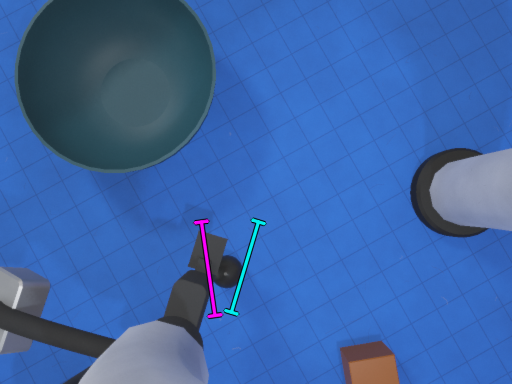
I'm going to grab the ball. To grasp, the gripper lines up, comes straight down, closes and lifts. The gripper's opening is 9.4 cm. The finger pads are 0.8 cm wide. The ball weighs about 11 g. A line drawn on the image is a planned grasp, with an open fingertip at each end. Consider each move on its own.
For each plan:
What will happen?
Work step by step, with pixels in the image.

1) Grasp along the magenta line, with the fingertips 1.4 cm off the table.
Open fingertips: (201, 221) and (214, 315)
Way in: clear.
The fingers overlap it by 1.0 cm from their tips.
They only catch its edge, so the first finger pushes it aside.
Answer: A finger catches its edge, and pushes it aside.

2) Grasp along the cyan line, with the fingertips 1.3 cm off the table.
Open fingertips: (231, 312) and (258, 221)
Way in: clear.
The fingers overlap it by 1.4 cm from their tips.
They only catch its edge, so the first finger pushes it aside.
Answer: A finger catches its edge, and pushes it aside.
